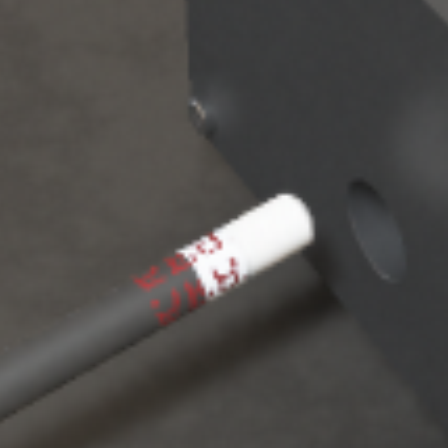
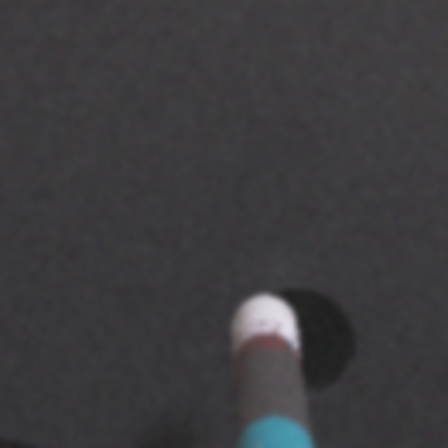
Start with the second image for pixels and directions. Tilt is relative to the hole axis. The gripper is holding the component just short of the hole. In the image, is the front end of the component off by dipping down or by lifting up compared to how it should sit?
up
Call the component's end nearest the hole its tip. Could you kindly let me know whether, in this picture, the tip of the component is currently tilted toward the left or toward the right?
The tip is tilted toward the left.
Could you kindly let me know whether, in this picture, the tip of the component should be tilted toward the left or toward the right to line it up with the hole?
The tip should be tilted toward the right.
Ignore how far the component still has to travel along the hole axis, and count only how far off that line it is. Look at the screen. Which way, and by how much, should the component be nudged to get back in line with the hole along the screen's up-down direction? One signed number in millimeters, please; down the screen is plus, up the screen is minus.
+4.2 mm
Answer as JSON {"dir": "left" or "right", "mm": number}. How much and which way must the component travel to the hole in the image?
{"dir": "right", "mm": 4.7}
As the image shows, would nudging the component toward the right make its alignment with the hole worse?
No
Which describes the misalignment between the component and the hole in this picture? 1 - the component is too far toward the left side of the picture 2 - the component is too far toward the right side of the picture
1
